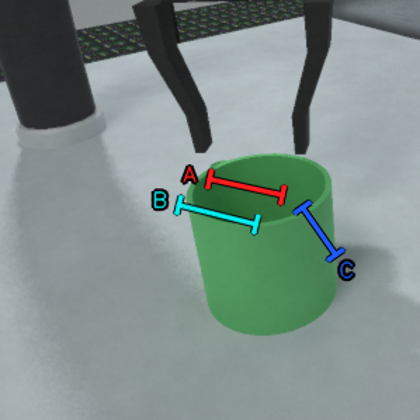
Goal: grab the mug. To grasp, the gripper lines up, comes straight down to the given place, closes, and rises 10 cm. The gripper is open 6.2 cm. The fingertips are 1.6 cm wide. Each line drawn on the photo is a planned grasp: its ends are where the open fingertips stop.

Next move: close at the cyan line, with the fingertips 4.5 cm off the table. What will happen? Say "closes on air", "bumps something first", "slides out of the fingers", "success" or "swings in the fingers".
success
